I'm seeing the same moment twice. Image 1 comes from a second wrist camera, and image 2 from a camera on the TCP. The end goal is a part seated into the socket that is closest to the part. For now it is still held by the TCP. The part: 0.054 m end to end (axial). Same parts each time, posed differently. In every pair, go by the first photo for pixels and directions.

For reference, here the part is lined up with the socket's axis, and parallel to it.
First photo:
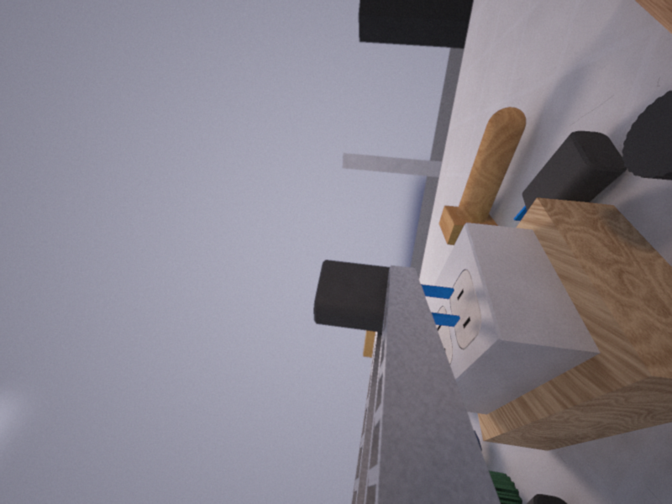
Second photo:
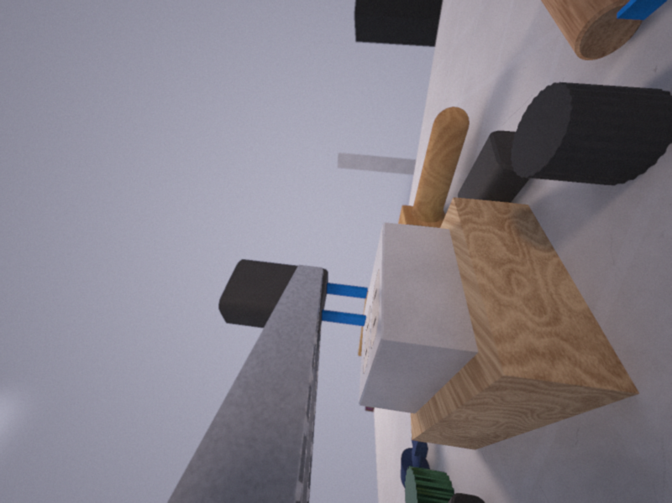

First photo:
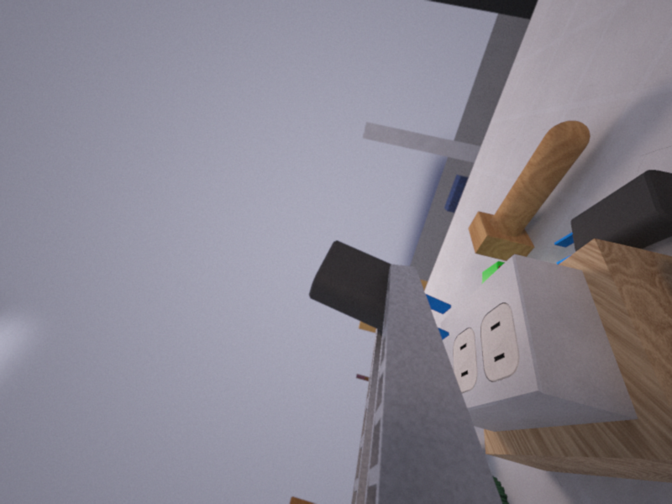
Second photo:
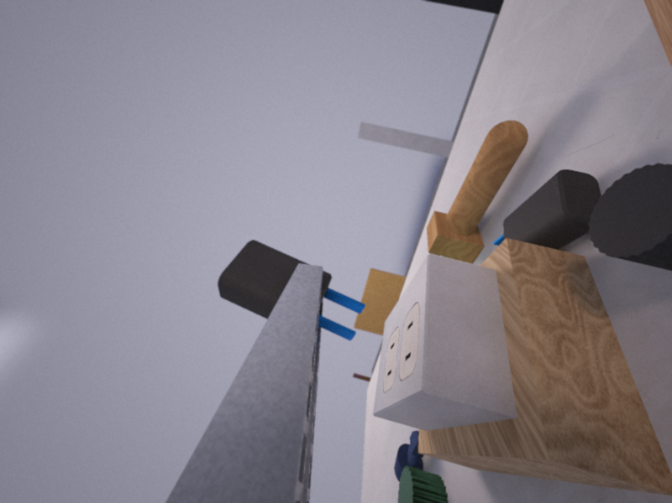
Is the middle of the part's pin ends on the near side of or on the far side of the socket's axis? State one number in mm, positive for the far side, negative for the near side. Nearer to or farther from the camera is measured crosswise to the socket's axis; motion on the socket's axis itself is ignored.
-1.5
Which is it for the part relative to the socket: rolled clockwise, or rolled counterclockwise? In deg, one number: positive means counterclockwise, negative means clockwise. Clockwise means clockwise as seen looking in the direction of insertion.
5
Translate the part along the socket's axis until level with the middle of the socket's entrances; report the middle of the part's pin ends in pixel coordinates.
(500, 337)
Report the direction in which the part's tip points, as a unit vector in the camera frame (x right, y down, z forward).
[0.91, 0.40, -0.06]
